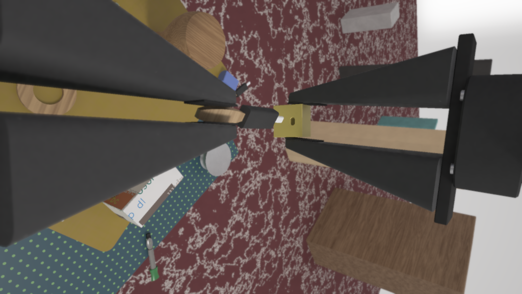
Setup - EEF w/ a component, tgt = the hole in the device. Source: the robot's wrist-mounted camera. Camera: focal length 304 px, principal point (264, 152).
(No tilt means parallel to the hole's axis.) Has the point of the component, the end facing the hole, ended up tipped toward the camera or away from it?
Toward the camera
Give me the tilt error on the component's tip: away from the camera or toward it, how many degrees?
Toward the camera, 4°
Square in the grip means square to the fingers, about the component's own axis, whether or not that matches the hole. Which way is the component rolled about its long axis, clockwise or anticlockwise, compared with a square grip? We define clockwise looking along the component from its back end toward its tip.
Clockwise
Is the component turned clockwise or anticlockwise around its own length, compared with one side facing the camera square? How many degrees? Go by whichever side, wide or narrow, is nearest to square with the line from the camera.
Unclear from this view: probably between 45° clockwise and 8° clockwise. I'd look again from closer, or from another side.
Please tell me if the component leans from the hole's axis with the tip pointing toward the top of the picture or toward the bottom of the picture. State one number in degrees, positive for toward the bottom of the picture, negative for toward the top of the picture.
-1
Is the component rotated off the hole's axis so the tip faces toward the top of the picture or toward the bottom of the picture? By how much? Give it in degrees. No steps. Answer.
Up, 1°
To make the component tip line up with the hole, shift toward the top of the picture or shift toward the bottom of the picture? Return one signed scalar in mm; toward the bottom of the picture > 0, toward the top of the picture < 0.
0.5
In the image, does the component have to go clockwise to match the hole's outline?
No.
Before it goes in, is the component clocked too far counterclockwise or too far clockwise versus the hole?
clockwise
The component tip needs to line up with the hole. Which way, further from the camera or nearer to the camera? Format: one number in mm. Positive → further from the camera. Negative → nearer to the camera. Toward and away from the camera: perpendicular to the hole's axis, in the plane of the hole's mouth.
-3.7
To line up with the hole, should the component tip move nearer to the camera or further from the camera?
Nearer
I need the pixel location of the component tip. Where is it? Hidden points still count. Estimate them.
(281, 119)
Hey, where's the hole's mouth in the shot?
(292, 121)
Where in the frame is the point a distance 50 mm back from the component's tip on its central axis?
(233, 115)
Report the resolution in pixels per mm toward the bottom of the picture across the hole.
1.5
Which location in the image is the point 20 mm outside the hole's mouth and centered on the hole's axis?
(279, 120)
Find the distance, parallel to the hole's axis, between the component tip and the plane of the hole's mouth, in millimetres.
9.3 mm
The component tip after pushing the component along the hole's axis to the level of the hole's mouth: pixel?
(287, 120)
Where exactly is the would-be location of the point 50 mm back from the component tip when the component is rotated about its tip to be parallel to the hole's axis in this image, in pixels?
(238, 115)
